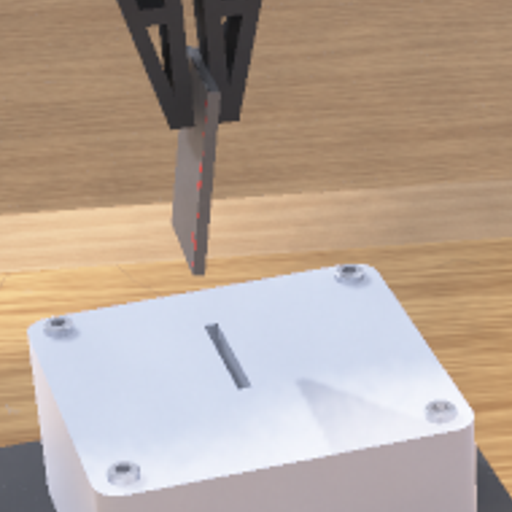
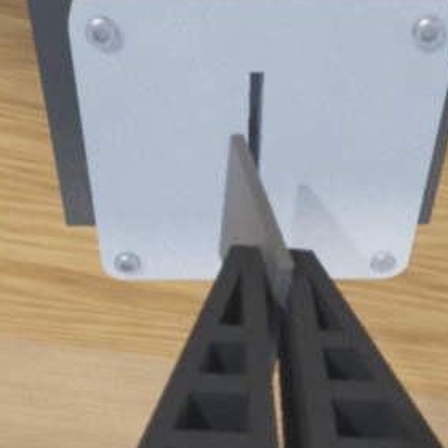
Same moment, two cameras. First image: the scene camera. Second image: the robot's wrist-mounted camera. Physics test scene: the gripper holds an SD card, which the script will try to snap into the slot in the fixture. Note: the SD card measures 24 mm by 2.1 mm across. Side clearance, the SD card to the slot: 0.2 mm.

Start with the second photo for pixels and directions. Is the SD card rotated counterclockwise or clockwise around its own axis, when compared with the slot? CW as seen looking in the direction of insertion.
Clockwise

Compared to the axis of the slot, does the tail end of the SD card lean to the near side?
Yes

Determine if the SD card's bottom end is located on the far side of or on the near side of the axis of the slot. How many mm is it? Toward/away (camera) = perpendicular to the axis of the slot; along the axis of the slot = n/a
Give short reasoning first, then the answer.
The second photo: leading end at x=229, y=195, slot at x=254, y=130
The first photo: leading end at x=187, y=250, slot at x=227, y=355
Let g be the gap along the axis, d the offset away from the second photo's camera, and s the offset to the right in the second photo
s ≈ -4.8 mm
In the second photo it looks 10.3 mm out along the axis: 0.58 g + 0.81 d + 0.02 s = 10.3
In the first photo it looks 18.4 mm out along the axis: 0.88 g - 0.46 d + 0.13 s = 18.4
Solving: g = 20.6 mm, d = -1.9 mm
So: 1.9 mm to the near side

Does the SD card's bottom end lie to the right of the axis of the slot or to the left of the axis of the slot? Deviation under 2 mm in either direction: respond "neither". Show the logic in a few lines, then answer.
Leading end at x=229, y=195, slot at x=254, y=130
Gap along the axis ≈ 20.6 mm
Pushed straight in, it lands at x=228, y=122
Its miss has a component of 26.4 px left
Scale that way ≈ 5.47 px/mm
Offset = 26.4 / 5.47 = 4.8 mm
So: Left

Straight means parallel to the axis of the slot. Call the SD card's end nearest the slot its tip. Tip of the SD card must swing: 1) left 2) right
2

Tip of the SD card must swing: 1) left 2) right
2

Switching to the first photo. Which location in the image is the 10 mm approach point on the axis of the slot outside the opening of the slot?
x=223, y=304

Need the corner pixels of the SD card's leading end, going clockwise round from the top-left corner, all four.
x=171, y=224, x=183, y=224, x=204, y=276, x=192, y=276

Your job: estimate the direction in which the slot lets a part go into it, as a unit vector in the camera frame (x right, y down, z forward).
[0.04, 0.83, 0.56]

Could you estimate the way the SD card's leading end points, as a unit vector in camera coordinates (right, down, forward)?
[-0.11, 0.88, 0.46]

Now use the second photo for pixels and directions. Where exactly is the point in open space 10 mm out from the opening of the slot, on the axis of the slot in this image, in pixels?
x=256, y=164

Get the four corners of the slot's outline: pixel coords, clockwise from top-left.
x=249, y=72, x=264, y=72, x=259, y=182, x=246, y=182

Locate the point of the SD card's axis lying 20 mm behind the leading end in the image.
x=256, y=275

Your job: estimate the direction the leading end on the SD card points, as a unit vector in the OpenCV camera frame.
[-0.19, -0.68, 0.71]

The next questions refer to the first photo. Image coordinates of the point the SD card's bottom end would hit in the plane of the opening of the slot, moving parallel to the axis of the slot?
x=197, y=356

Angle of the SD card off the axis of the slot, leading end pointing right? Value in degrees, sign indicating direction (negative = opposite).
-10
